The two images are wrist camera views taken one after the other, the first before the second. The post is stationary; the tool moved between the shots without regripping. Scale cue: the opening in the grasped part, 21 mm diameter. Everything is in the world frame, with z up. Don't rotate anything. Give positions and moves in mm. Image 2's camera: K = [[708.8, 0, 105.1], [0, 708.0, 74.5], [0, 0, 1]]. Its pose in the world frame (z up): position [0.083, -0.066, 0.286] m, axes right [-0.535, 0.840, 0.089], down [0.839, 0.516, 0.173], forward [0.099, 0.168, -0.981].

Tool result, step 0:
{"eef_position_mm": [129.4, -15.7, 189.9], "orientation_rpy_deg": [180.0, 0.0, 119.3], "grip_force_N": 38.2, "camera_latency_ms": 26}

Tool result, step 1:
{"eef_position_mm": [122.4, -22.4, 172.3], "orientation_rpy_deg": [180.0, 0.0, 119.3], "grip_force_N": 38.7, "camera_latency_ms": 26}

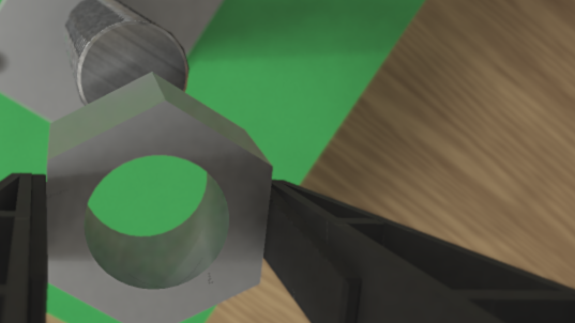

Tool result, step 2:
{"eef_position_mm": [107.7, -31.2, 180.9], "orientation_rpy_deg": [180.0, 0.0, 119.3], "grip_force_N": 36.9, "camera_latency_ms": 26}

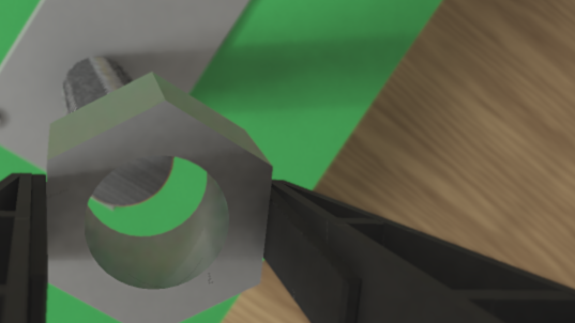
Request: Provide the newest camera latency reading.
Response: 26 ms
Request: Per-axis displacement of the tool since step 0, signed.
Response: [-21.7, -15.5, -9.0]
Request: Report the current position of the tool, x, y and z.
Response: [107.7, -31.2, 180.9]
